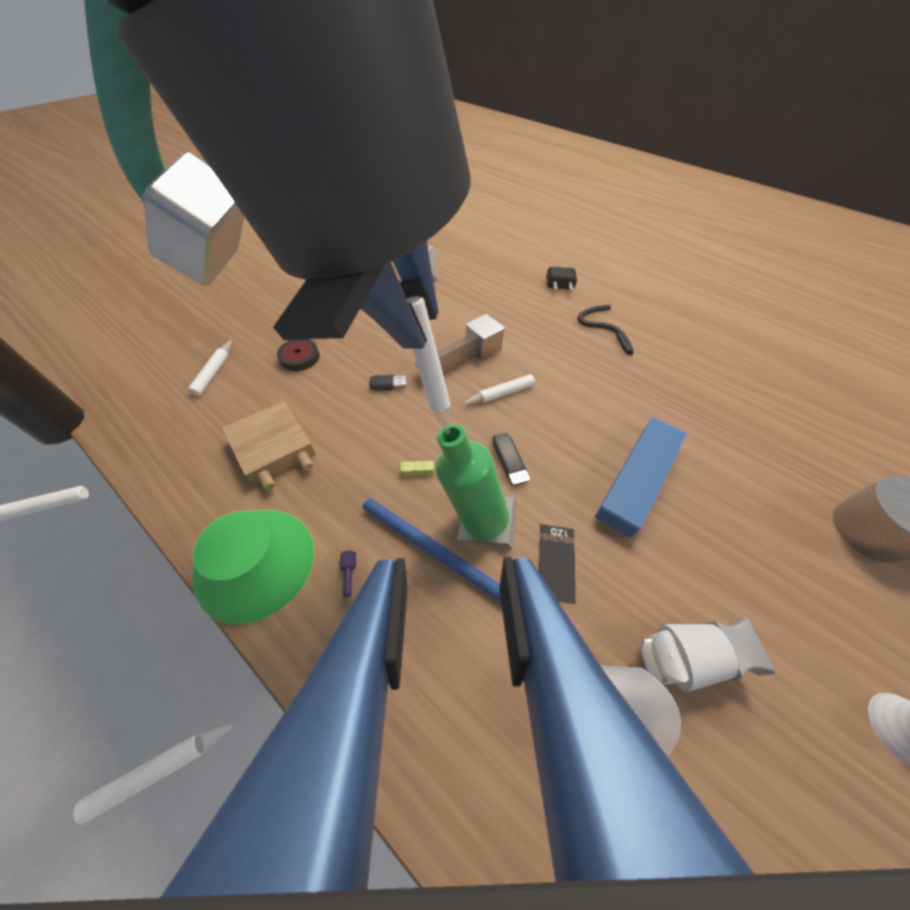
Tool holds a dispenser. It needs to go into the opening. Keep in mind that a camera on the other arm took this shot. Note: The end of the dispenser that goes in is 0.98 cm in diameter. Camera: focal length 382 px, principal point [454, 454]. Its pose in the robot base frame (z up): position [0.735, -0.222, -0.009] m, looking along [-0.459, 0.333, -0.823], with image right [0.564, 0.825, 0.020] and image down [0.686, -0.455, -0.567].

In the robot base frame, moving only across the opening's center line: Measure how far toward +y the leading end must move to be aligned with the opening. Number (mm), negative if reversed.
0.9
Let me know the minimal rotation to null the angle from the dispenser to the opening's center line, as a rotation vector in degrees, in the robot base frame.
[8, 8, 3]
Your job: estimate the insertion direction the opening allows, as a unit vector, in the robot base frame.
[0.20, 0.20, -0.96]
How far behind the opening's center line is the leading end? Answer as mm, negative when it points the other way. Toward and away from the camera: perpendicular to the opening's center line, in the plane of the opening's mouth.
0.9
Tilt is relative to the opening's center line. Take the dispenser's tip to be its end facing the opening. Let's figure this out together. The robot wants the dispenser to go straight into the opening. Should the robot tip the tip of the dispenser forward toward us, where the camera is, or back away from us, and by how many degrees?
Back away from us, 10 degrees.
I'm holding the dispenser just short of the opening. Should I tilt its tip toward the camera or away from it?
Away from the camera.
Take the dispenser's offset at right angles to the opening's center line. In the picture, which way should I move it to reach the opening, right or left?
right
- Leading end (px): [447, 433]
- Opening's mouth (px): [450, 434]
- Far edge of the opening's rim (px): [448, 428]
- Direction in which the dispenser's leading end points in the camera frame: [0.20, 0.74, 0.64]
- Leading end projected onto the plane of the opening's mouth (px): [448, 434]
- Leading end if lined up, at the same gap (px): [450, 433]
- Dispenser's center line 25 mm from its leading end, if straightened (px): [434, 402]
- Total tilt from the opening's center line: 12°
